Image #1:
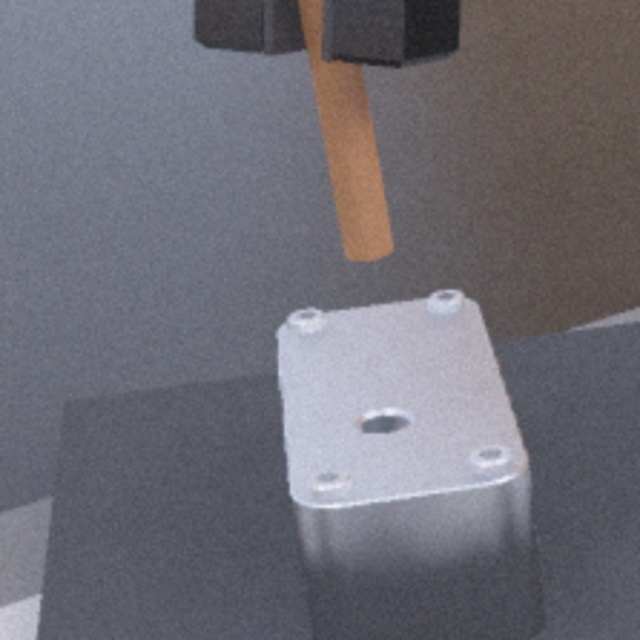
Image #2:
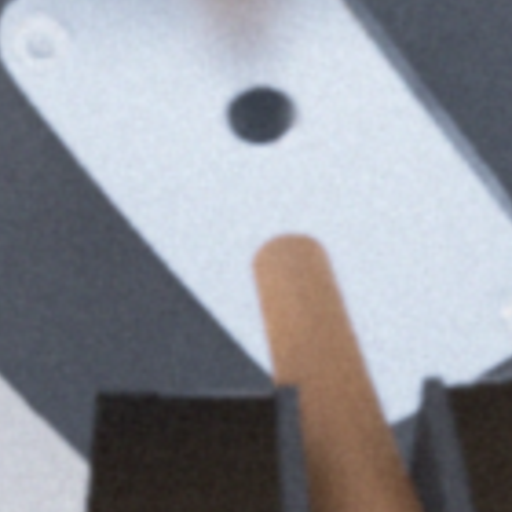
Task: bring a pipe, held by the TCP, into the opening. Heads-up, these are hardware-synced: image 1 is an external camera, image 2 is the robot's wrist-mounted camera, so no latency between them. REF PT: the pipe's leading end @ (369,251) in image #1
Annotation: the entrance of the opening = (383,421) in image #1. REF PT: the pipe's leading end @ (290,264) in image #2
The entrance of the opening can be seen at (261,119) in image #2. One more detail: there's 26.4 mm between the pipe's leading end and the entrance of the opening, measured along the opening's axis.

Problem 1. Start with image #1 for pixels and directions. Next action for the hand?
Swing the pipe's back end 2° right and 3° to the far side, pivoting on its leading end. Move the pipe 1 mm left and 3 mm to the near side. Then slide it straight in.
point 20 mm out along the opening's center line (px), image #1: (367,298)
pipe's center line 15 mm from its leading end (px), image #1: (352,156)
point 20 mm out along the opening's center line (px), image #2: (280,206)
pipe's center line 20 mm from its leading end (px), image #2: (322,378)
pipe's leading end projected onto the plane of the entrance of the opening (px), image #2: (264,141)
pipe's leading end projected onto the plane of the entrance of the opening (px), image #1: (390,413)
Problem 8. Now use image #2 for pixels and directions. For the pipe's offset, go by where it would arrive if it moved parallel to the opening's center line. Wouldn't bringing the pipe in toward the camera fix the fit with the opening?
Yes
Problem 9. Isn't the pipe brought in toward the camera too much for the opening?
No
